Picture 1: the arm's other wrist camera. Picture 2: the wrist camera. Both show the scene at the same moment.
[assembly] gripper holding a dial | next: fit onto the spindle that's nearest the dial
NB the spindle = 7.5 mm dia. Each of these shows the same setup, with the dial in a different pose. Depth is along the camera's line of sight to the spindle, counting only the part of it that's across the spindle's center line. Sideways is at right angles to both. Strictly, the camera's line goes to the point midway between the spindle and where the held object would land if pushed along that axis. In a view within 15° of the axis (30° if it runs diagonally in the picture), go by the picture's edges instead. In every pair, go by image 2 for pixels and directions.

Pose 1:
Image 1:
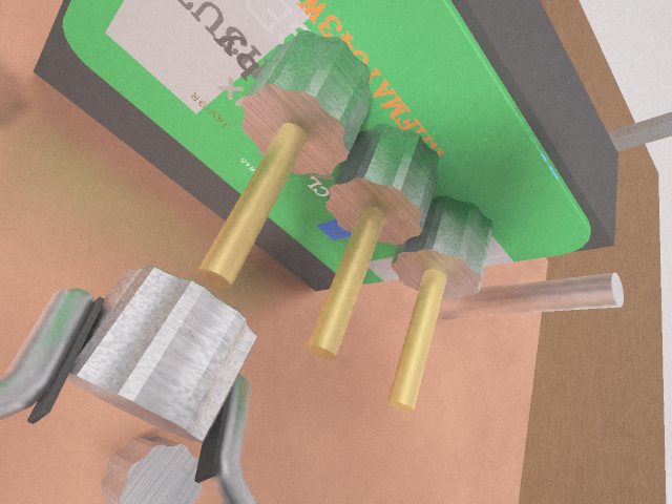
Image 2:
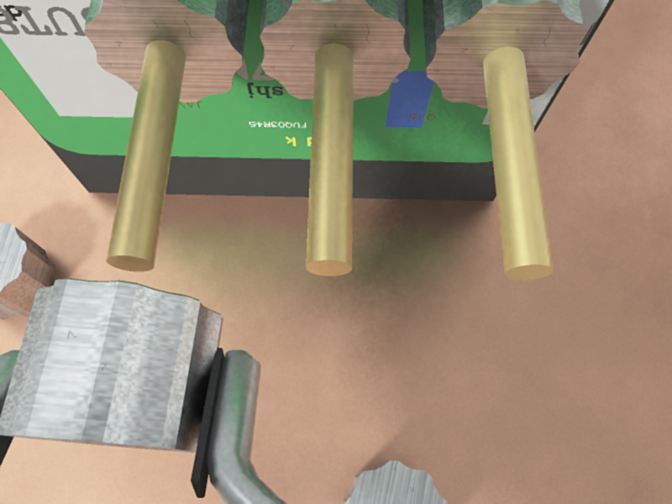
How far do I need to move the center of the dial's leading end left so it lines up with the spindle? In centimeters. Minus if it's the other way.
0.2

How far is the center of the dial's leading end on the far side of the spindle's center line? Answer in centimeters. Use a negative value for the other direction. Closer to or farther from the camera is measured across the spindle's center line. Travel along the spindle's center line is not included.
0.3
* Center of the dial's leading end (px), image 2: (134, 307)
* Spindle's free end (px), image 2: (130, 263)

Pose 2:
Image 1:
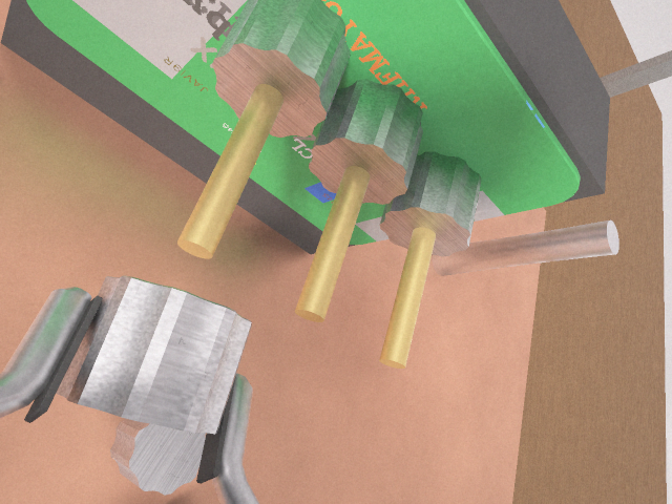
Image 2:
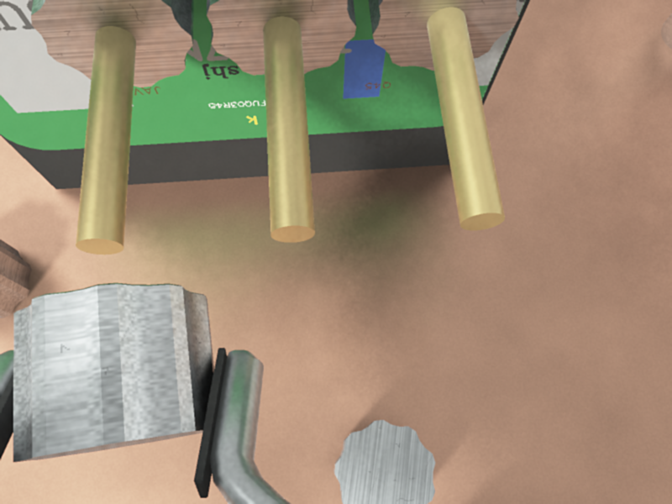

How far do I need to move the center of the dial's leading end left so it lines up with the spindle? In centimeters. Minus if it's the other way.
0.3

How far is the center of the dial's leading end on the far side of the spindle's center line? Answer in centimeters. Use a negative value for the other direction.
0.0
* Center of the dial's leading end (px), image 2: (116, 307)
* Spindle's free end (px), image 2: (100, 246)
